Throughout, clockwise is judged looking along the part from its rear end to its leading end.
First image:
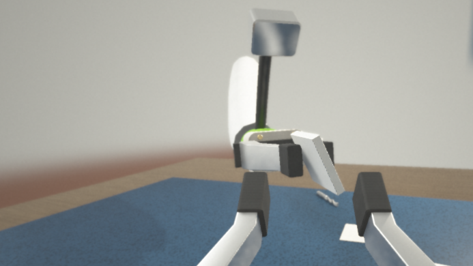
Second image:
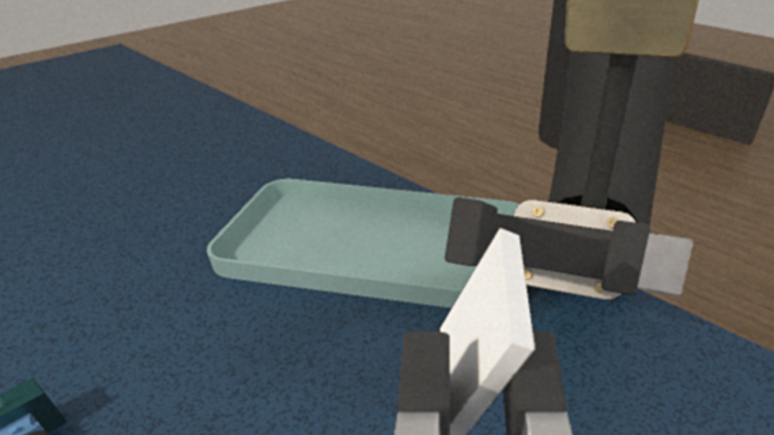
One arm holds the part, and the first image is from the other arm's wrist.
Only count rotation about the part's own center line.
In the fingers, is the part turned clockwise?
yes

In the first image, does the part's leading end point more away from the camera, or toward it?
toward

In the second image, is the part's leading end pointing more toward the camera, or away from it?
away
